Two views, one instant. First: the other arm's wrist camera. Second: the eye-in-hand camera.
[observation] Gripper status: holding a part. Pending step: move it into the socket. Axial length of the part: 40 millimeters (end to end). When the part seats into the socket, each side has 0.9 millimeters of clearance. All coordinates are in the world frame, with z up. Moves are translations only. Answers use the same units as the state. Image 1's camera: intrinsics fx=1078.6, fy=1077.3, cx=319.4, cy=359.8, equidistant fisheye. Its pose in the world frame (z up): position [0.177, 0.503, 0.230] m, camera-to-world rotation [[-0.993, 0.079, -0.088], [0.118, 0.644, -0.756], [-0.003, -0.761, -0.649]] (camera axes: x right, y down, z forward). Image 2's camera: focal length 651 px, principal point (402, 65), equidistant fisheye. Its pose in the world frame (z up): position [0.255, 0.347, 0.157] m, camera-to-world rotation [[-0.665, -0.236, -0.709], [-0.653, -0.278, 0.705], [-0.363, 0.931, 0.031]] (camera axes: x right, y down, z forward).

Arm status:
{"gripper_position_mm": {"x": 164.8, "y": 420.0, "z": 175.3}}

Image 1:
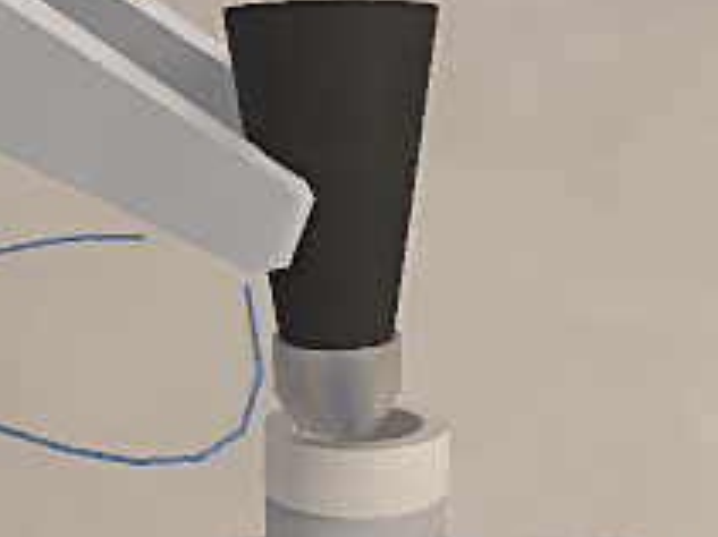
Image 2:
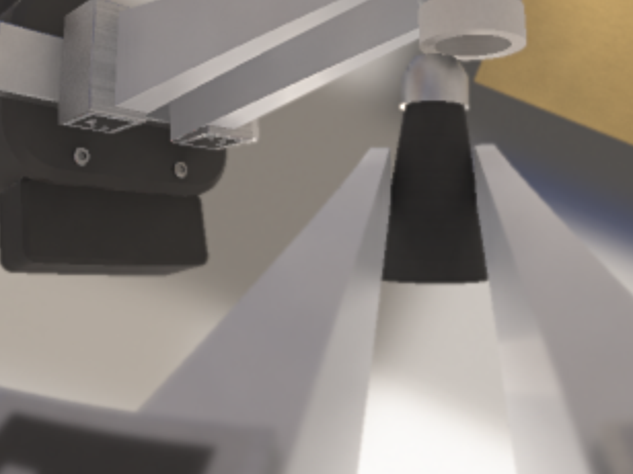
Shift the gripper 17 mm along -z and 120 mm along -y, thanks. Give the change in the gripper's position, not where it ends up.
{"x": 0.0, "y": -120.0, "z": -17.0}
